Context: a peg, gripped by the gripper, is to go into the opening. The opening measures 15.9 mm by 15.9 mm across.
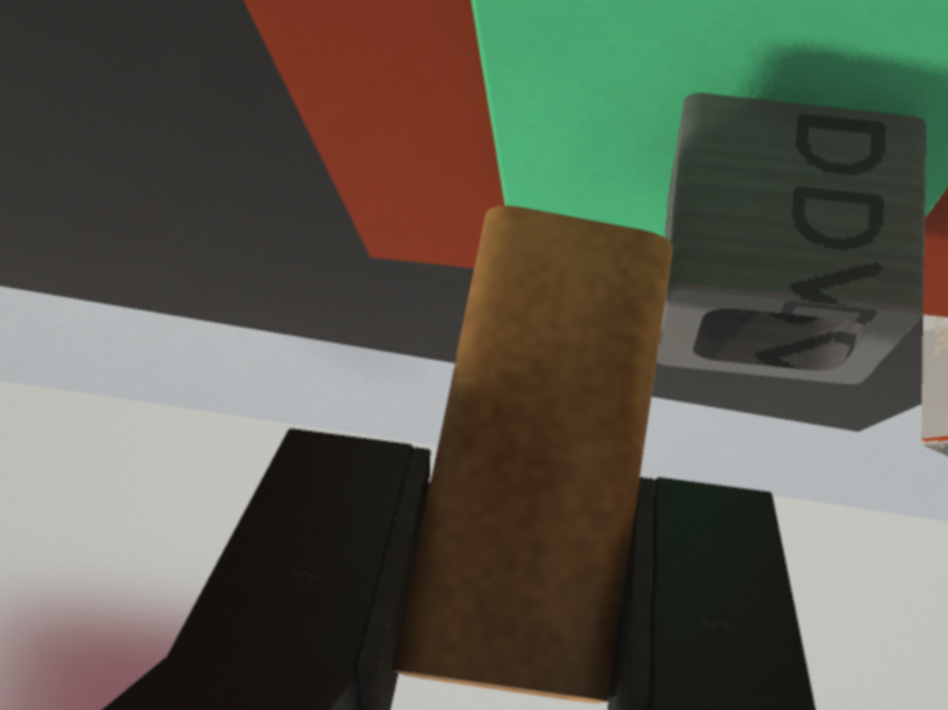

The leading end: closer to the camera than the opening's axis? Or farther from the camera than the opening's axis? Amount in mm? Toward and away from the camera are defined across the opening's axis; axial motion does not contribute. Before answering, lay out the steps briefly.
Leading end at [575, 258], opening at [775, 341]
Gap along the axis ≈ 0.7 mm
Pushed straight in, it lands at [576, 251]
Its miss has a component of 73.5 px closer to the camera
Scale that way ≈ 4.0 px/mm
Offset = 73.5 / 4.0 = 18.4 mm
Answer: 18.4 mm closer
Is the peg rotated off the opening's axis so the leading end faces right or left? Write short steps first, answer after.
Leading end at [575, 258]
30 mm back along its center line: [512, 620]
If it were straight, that would be at [533, 623]
The difference has a component of 19.6 px left
At about 13.27 px/mm, that's 19.6 / 13.27 = 1.5 mm
Its rear end leans asin(1.5 / 30) = 3° that way, so its leading end points right
Answer: Right
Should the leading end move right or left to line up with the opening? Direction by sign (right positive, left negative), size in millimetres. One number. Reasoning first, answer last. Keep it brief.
Leading end at [575, 258], opening at [775, 341]
Gap along the axis ≈ 0.7 mm
Pushed straight in, it lands at [576, 251]
Its miss has a component of 204.4 px left
Scale that way ≈ 10.87 px/mm
Offset = 204.4 / 10.87 = 18.8 mm
Answer: 18.8
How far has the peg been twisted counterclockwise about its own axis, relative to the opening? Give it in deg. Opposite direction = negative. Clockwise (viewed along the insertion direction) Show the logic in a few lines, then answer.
Across its leading end, its midline runs from [486, 242] to [663, 275]
Matched to the opening, that would run from [486, 245] to [664, 272]
So it's rolled about 4° clockwise
Answer: -4
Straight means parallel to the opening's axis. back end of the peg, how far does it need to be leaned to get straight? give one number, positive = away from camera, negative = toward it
+2°
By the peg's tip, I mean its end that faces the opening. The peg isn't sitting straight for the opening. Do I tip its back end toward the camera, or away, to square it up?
Away
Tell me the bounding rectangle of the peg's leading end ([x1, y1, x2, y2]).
[484, 200, 677, 307]
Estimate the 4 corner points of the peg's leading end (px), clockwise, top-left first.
[484, 200], [677, 236], [651, 307], [487, 278]
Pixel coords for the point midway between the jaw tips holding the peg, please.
[529, 509]
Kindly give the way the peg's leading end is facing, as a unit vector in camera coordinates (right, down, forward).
[0.14, -0.94, 0.31]
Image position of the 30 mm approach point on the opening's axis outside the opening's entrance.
[758, 647]
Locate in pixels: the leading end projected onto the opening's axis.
[775, 348]
